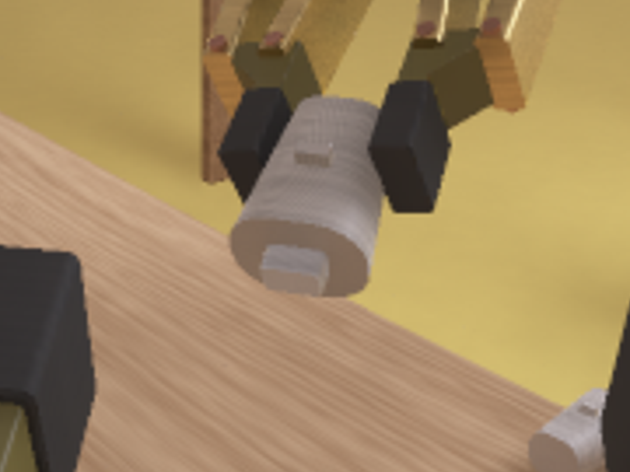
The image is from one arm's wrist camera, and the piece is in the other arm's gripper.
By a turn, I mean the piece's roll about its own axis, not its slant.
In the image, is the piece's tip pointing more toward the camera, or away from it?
toward
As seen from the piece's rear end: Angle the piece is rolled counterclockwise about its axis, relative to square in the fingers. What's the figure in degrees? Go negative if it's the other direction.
12
